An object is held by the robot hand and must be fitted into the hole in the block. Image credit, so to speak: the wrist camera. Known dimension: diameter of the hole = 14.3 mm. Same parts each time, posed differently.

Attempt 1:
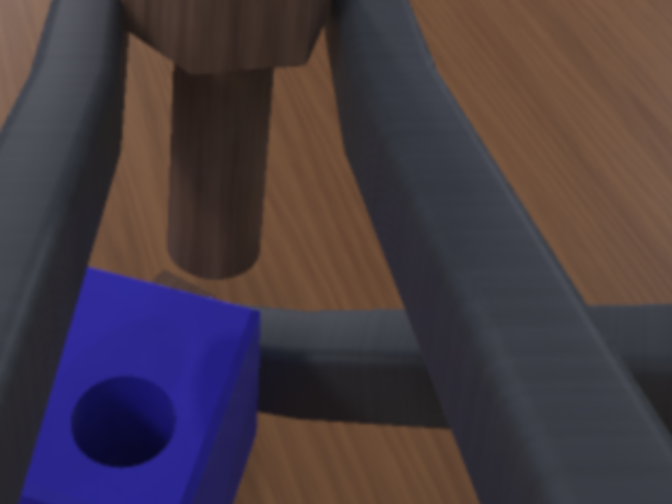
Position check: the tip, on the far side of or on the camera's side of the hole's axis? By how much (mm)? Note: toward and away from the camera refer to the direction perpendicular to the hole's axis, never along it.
Far side, 22 mm
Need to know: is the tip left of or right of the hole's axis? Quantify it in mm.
Right, 13 mm

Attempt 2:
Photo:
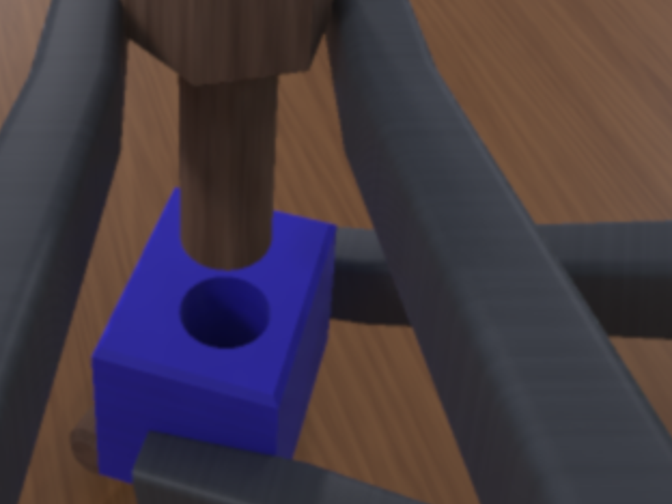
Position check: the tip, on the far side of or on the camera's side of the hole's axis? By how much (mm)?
0 mm
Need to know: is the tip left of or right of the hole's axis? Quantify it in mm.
0 mm

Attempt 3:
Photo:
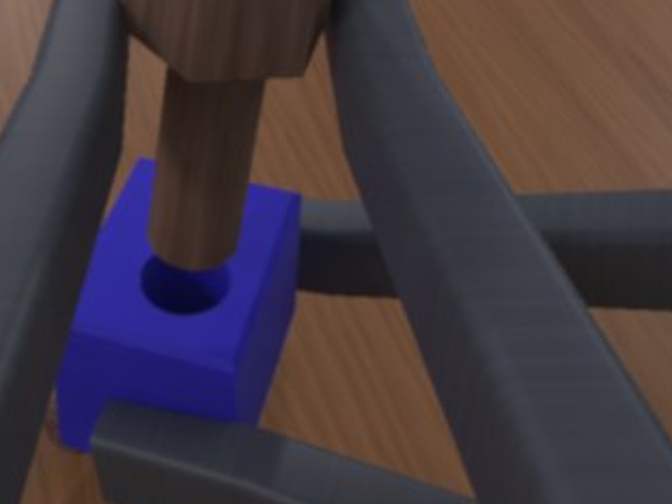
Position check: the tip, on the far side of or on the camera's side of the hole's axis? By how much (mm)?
Camera's side, 1 mm
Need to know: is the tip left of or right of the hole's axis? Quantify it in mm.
Right, 1 mm

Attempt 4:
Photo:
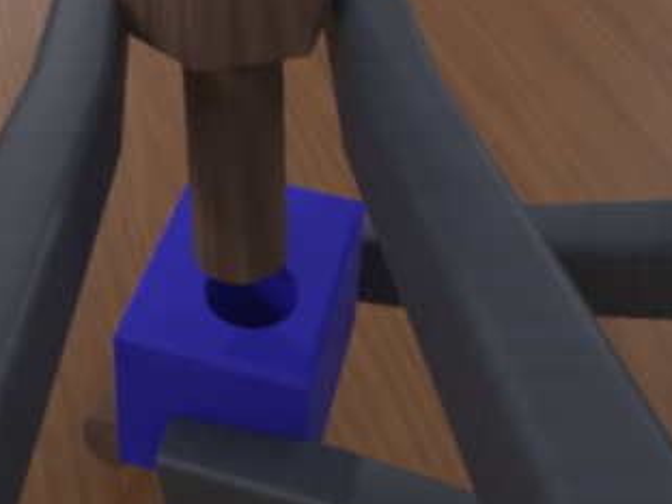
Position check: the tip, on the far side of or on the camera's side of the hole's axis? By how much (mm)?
0 mm
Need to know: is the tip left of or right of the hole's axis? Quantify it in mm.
Left, 2 mm

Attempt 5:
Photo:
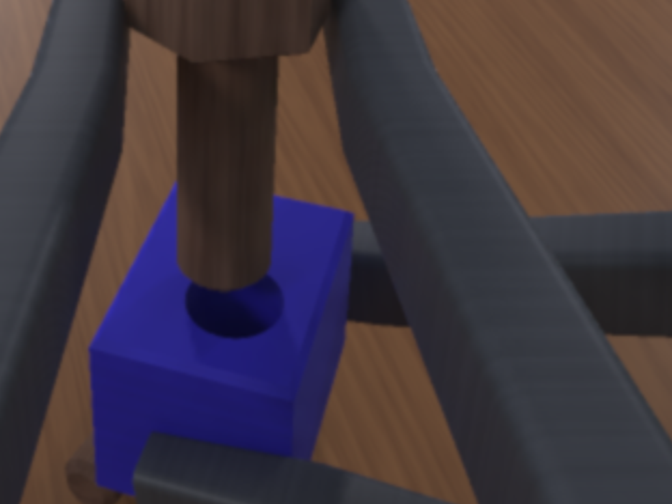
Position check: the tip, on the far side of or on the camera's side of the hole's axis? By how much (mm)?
Far side, 4 mm
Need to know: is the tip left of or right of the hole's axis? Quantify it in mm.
Left, 2 mm

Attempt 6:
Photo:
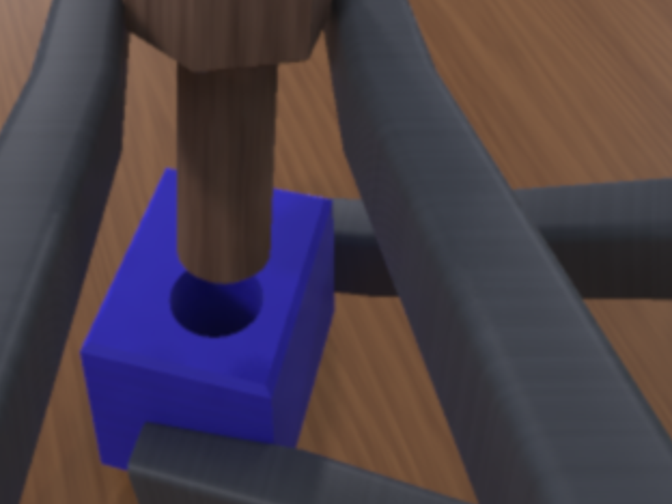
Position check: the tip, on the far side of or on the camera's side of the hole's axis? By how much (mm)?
0 mm
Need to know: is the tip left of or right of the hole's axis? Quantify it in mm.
Right, 2 mm

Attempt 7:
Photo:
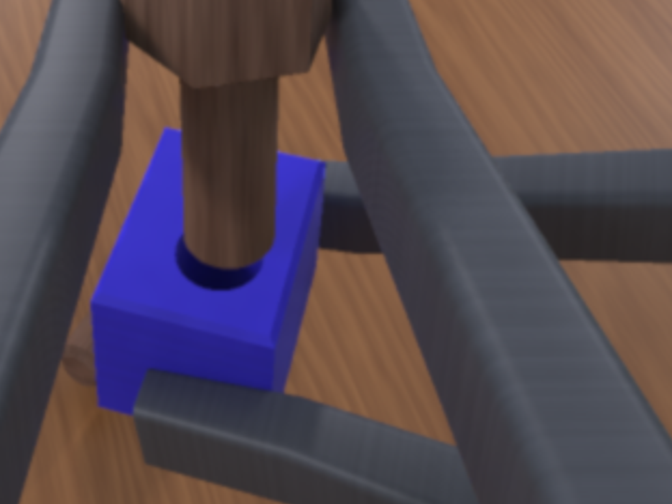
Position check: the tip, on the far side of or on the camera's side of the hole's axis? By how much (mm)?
Camera's side, 6 mm
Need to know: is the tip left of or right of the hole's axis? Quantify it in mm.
Right, 1 mm

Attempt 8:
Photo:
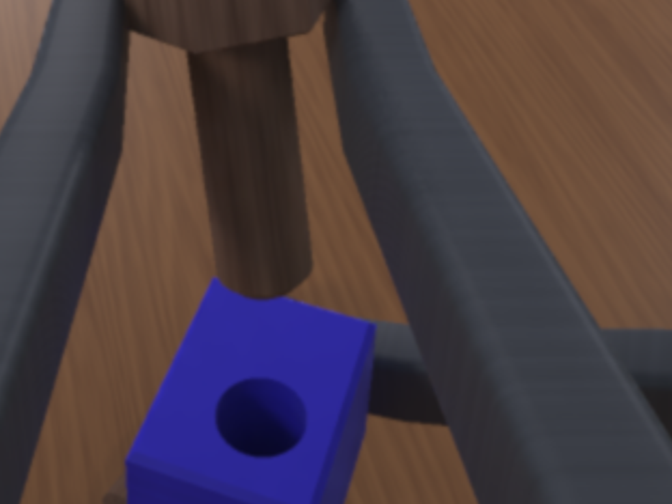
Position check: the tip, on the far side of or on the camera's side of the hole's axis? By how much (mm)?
0 mm
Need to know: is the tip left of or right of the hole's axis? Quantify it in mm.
0 mm
